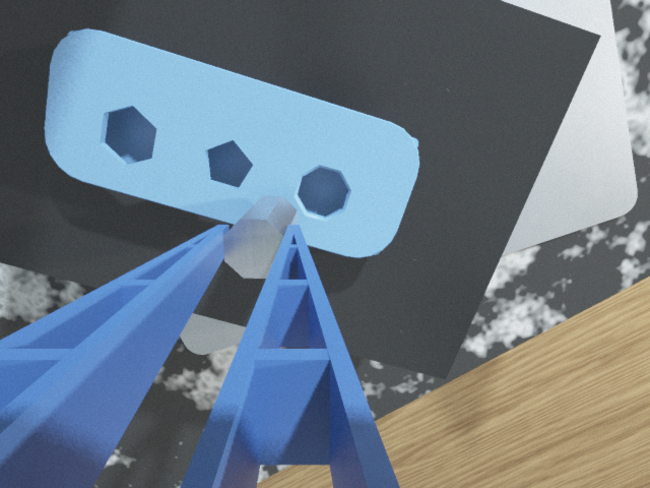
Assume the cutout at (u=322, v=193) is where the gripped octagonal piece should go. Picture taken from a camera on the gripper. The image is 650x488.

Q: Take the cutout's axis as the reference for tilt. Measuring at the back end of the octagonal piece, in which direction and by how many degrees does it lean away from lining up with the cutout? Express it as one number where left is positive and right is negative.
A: +2°
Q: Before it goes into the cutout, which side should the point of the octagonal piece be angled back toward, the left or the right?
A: It should be angled back toward the left.
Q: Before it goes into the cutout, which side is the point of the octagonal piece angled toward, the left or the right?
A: It's angled toward the right.
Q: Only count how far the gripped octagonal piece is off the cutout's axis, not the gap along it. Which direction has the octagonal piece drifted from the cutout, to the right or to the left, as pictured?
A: It has drifted to the left.
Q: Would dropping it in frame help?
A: No
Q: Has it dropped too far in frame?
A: Yes
